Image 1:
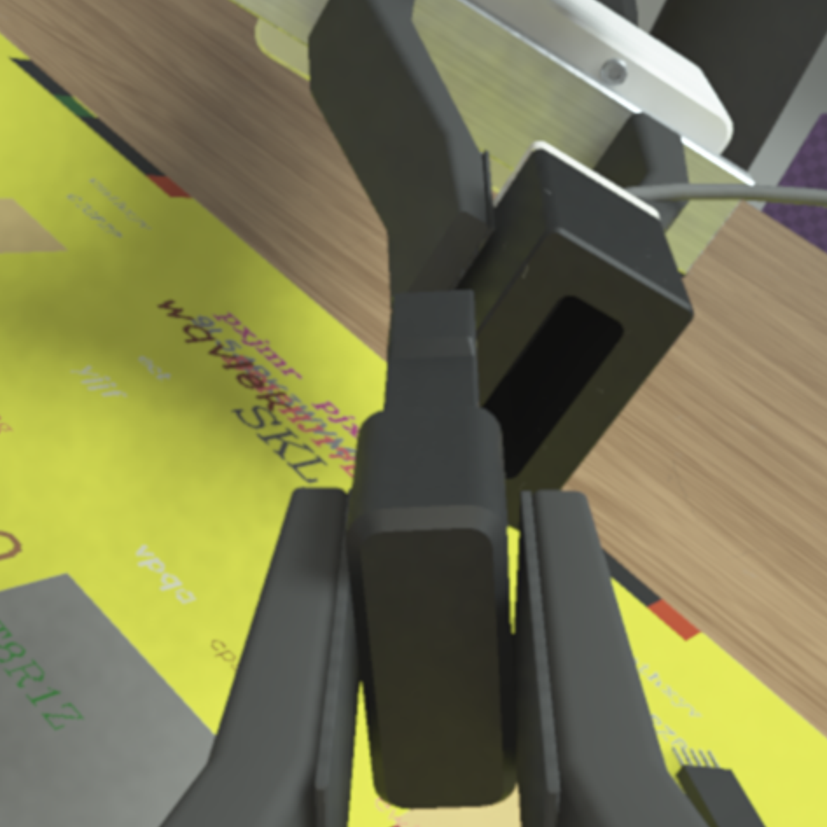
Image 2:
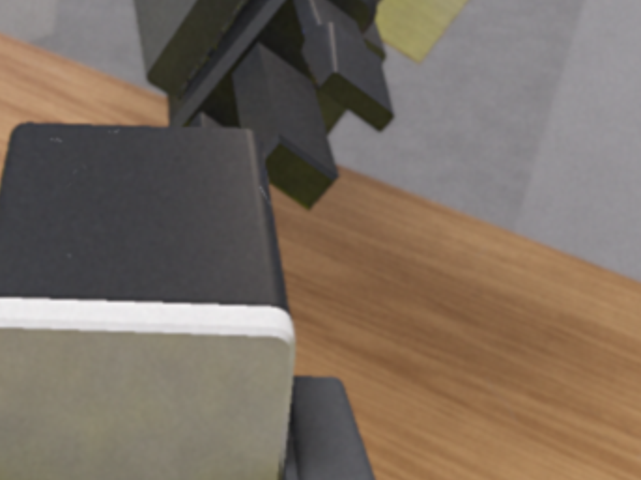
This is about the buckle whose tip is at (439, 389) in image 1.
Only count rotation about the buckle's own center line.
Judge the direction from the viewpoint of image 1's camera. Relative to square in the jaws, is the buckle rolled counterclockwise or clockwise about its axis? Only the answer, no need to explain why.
counterclockwise

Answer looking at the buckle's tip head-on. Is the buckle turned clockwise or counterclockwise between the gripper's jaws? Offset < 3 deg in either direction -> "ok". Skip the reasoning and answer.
clockwise

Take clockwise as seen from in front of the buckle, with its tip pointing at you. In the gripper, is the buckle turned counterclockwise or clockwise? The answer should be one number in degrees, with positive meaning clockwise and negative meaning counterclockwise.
4
